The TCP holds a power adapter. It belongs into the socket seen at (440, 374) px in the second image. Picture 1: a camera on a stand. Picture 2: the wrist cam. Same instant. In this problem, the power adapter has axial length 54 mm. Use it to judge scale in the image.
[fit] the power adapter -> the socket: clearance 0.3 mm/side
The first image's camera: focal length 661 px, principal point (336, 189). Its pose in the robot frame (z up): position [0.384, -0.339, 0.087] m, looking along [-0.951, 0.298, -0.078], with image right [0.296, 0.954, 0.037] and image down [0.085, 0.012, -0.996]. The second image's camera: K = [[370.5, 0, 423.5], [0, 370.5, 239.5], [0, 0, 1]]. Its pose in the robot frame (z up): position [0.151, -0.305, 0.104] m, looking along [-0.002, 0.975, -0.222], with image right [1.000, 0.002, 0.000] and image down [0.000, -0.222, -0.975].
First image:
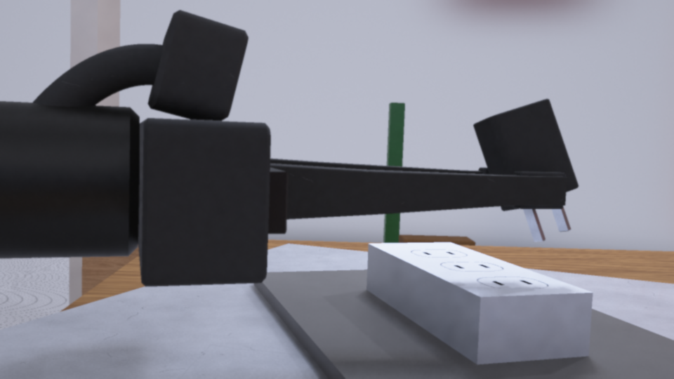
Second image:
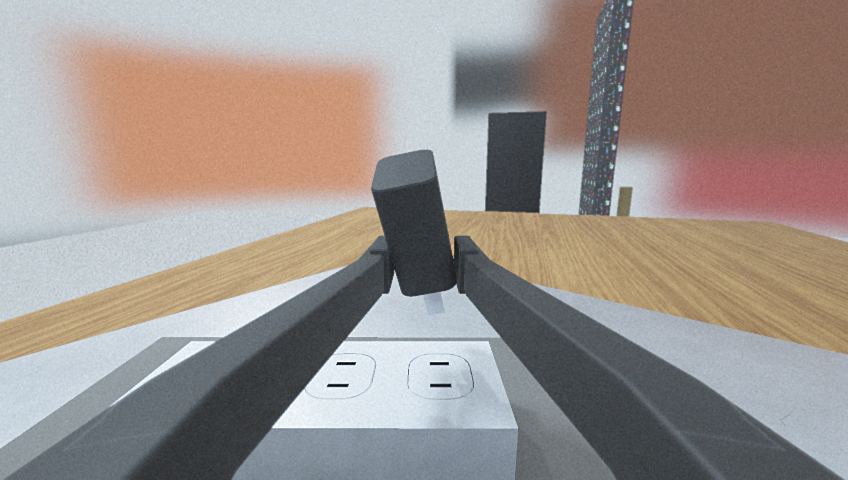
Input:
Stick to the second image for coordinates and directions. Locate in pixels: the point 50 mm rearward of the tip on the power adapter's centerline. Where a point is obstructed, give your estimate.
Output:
(406, 179)
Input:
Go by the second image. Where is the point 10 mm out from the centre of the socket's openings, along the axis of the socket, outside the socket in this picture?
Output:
(440, 347)
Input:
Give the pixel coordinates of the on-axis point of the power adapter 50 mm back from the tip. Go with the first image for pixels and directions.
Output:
(513, 120)
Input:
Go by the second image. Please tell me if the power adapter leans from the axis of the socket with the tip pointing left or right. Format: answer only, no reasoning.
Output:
right
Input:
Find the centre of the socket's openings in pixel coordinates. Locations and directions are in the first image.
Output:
(512, 282)
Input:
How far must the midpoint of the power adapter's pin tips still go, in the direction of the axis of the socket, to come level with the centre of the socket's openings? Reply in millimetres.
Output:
18.5 mm
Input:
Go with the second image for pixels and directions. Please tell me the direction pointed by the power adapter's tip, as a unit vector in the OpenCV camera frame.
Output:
[0.19, 0.84, 0.51]
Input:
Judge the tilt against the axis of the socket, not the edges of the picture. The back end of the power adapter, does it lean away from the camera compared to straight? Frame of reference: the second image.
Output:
No
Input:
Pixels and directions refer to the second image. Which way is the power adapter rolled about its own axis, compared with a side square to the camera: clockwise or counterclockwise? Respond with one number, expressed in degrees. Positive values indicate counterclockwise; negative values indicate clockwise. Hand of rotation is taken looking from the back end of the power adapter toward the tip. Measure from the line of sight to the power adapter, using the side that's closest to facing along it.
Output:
-5
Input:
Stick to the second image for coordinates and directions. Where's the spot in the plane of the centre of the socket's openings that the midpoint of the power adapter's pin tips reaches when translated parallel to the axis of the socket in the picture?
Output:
(435, 346)
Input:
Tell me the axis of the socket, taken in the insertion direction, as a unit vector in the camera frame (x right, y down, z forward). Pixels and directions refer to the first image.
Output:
[-0.04, 1.00, 0.08]
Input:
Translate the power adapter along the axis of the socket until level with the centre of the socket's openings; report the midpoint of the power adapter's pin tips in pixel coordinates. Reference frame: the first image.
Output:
(550, 280)
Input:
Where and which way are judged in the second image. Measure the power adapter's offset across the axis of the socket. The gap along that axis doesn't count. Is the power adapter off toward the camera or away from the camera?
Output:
away from the camera
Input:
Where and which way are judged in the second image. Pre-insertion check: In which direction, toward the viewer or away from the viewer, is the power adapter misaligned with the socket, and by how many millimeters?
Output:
Away from the viewer, 18.3 mm
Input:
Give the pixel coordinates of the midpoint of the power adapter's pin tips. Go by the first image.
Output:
(552, 236)
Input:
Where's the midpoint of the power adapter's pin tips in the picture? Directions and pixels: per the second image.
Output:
(435, 302)
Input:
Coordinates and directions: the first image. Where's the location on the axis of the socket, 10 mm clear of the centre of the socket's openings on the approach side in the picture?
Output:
(513, 257)
